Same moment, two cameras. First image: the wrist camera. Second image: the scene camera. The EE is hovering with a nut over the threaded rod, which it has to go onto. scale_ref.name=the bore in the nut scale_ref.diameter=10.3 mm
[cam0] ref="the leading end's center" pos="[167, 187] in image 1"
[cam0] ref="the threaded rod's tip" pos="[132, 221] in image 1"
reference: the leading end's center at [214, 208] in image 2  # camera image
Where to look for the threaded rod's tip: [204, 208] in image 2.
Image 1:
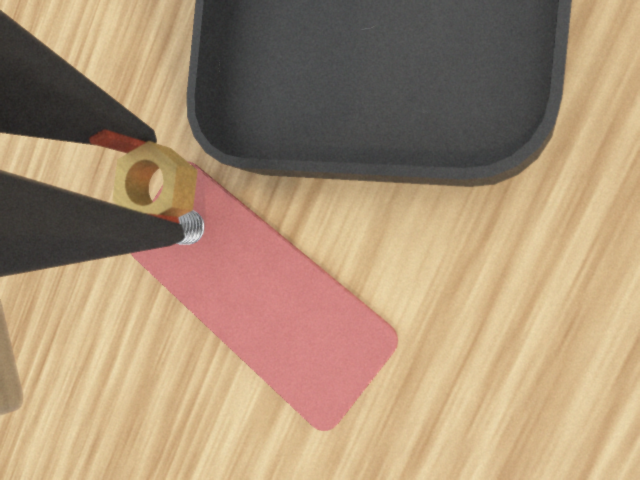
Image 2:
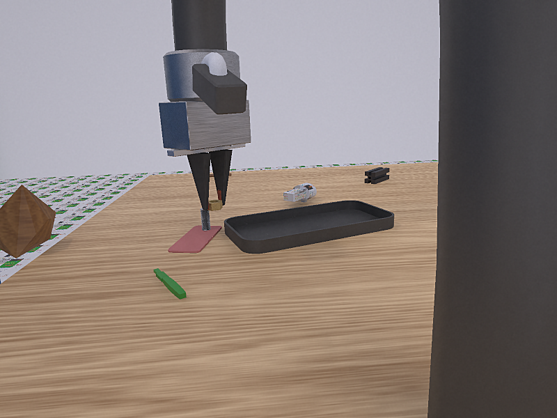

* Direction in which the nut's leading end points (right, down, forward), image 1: [0.35, 0.03, 0.94]
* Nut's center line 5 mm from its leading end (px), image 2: [214, 204]
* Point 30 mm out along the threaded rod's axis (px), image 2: [202, 181]
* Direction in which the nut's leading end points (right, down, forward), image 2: [0.03, 0.96, 0.27]
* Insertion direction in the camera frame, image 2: [0.03, 0.96, 0.27]
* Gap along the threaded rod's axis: 0 mm
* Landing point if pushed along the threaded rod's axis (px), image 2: [214, 209]
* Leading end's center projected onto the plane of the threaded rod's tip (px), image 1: [167, 187]
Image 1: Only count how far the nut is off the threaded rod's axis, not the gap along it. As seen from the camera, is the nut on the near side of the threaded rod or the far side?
near
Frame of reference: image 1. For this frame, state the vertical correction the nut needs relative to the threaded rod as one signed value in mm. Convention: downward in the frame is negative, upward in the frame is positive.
-9 mm
